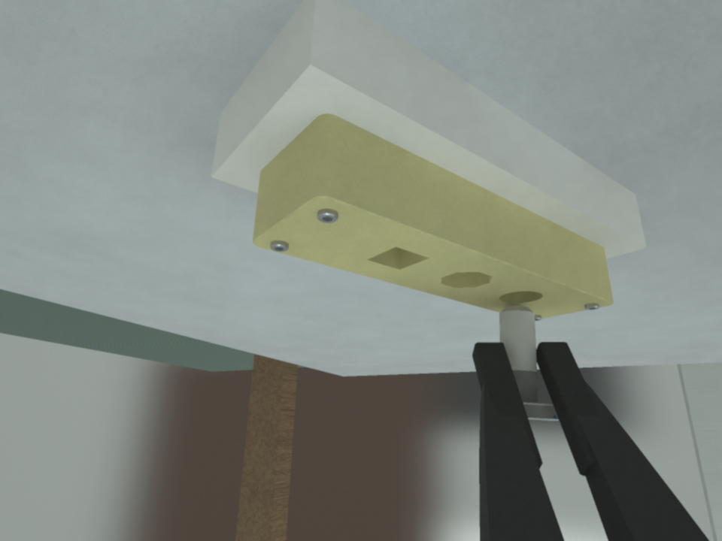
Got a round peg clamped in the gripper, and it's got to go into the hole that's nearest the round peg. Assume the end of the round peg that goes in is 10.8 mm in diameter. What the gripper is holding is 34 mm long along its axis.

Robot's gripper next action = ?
Tilt the round peg's back end 3° to the right and 4° nearer to the camera, pivoting on its tip. Move the round peg 0.002 m to the right and 0.006 m nearer to the camera. Then guide it straight in.
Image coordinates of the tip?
(516, 307)
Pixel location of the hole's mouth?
(520, 297)
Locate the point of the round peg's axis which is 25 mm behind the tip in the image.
(519, 387)
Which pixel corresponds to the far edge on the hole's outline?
(521, 302)
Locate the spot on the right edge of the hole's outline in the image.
(542, 295)
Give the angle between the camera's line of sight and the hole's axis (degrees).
74°
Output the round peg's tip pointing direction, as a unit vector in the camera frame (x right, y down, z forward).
[0.06, -0.96, 0.26]
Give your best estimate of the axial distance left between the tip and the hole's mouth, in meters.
0.002 m
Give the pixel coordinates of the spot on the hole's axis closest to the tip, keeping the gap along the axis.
(521, 303)
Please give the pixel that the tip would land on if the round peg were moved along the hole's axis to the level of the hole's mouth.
(516, 302)
